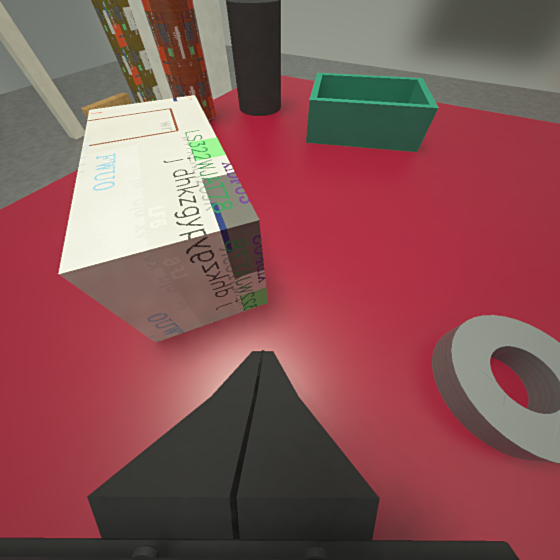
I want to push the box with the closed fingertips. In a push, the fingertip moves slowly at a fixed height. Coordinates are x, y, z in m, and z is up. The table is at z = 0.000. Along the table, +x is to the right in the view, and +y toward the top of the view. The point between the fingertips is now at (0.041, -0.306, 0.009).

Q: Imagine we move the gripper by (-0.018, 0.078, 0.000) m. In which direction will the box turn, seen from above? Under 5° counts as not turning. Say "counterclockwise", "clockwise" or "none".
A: counterclockwise
